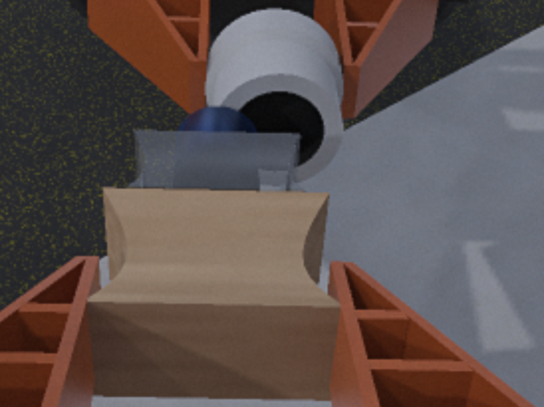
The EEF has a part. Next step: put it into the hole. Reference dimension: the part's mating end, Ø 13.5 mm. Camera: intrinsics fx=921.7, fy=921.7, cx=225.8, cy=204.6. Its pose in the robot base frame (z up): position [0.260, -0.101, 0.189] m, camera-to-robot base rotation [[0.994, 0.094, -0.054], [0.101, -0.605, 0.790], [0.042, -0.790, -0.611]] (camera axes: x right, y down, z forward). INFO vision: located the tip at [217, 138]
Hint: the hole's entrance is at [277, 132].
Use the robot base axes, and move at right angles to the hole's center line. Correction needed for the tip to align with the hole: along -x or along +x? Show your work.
Move right ≈ 10.1 mm, along [0.99, 0.10, 0.08]
Move farther from the camera ≈ -0.5 mm, along [0.09, -0.03, -1.00]
x: 10.1 × 0.99 + -0.5 × 0.09 = 10.0 mm
So: +x
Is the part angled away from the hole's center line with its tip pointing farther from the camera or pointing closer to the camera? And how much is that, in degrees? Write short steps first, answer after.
If it were straight, the part would be seen about 31° from end-on
It's seen about 34° from end-on
Its rear end leans 34 - 31 = 3° farther from the camera, so its tip points closer to the camera
So: closer, 3°
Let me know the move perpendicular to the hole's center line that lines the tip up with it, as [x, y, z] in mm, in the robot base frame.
[9.9, 1.0, 1.3]
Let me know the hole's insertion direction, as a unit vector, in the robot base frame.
[-0.10, 0.99, -0.04]
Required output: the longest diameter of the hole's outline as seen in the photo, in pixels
93 px
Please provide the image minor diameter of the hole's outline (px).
79 px
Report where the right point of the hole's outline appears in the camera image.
[324, 130]
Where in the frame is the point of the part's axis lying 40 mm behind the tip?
[213, 310]
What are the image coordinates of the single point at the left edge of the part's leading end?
[178, 139]
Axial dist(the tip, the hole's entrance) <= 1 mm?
yes
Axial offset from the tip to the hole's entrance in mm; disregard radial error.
0.5 mm
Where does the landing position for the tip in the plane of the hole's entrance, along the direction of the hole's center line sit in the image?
[217, 137]
